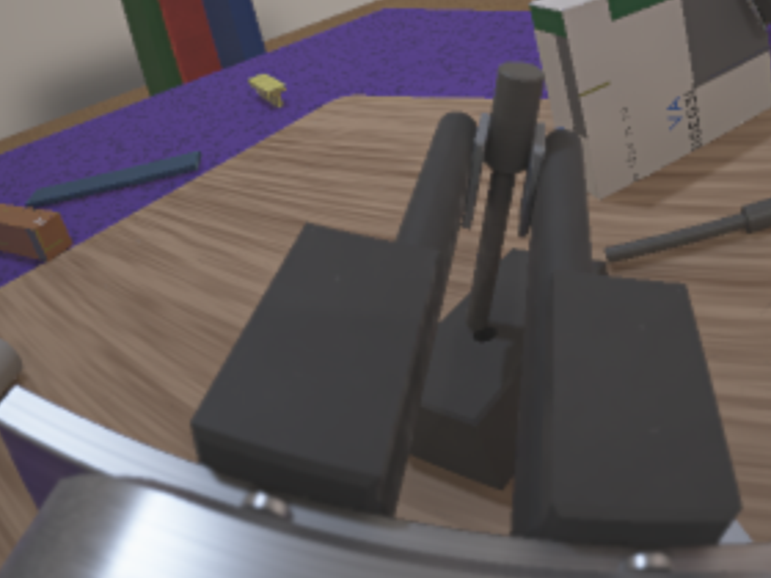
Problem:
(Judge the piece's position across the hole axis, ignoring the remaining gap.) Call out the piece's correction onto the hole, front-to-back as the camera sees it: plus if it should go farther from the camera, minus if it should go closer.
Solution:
-4.0 mm
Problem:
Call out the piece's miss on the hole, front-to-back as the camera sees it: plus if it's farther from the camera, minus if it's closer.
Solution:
+4.0 mm
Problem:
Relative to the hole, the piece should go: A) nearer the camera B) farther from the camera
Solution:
A
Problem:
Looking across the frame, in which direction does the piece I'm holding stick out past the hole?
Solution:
To the left.
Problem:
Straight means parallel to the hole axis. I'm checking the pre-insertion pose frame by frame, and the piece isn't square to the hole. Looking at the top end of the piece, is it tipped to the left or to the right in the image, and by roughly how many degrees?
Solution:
To the right, about 20°
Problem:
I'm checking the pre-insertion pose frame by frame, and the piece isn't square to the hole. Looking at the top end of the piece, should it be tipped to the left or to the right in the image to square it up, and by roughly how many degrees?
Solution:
To the left, about 20°
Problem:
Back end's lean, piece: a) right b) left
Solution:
a
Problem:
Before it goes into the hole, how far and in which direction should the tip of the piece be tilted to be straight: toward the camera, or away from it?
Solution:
8° toward the camera
